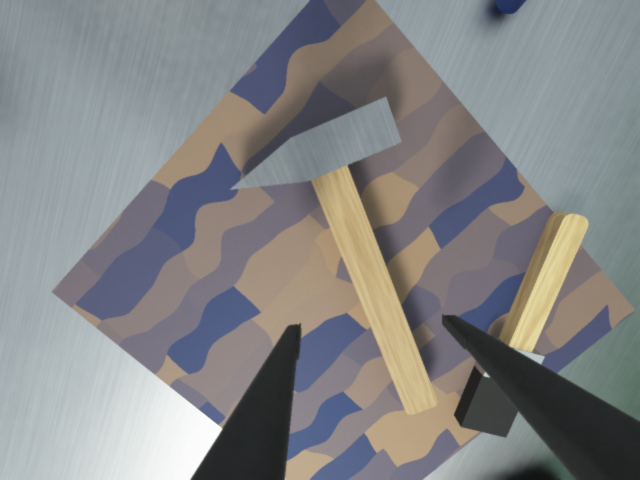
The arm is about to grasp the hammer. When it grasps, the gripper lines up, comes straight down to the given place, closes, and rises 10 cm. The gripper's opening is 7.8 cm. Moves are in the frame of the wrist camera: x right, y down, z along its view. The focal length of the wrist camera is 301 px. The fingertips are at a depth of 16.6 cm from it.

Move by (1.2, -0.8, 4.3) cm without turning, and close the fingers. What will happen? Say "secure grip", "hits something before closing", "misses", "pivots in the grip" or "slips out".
pivots in the grip
